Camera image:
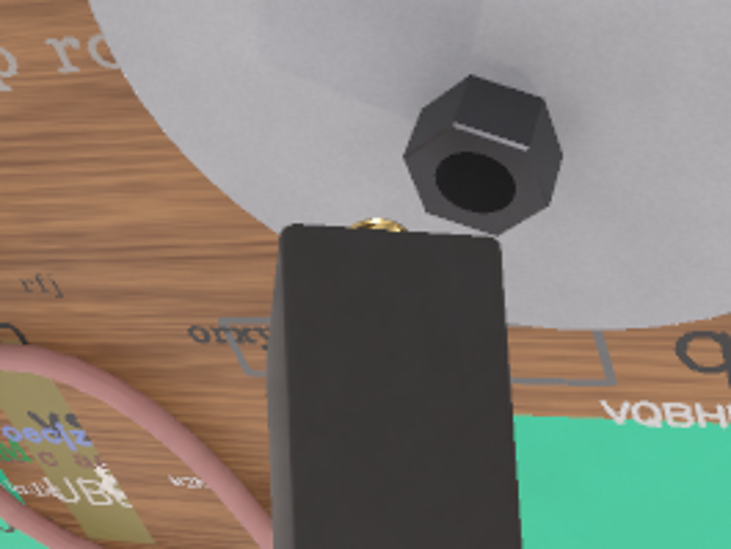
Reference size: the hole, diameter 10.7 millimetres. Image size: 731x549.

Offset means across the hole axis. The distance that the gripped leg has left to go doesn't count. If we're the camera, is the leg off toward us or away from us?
away from us
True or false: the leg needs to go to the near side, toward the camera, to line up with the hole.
True
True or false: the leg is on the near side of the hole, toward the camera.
False
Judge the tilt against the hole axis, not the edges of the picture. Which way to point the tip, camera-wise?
Toward the camera.
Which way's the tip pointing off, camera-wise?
Away from the camera.
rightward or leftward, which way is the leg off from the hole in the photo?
leftward
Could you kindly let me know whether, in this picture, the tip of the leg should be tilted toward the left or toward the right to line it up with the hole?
The tip should be tilted toward the right.
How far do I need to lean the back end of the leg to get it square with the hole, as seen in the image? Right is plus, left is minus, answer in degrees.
-17°
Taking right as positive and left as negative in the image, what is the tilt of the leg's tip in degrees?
-17°
